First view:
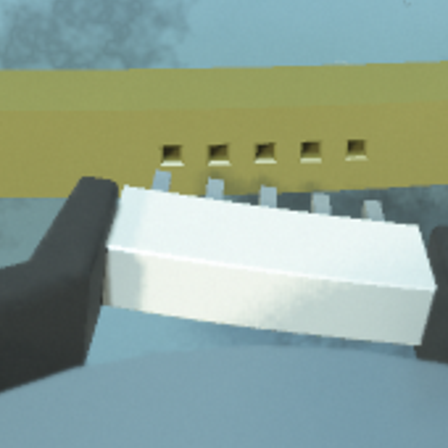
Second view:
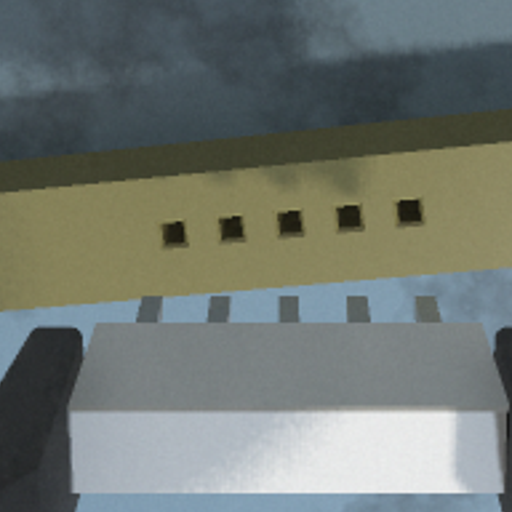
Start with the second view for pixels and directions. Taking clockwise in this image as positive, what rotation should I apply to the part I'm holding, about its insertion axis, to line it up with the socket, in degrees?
-8°

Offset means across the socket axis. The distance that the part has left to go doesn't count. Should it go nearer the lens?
Yes

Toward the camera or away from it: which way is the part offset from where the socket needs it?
Away

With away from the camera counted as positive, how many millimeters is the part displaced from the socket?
2.4 mm

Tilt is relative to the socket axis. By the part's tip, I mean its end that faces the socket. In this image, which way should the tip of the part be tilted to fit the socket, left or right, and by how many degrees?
Right, 7 degrees

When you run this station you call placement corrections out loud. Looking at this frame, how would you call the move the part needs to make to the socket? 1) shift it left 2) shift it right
1

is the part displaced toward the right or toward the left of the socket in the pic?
toward the right

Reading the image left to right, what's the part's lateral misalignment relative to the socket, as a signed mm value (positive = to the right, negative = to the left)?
+3.1 mm
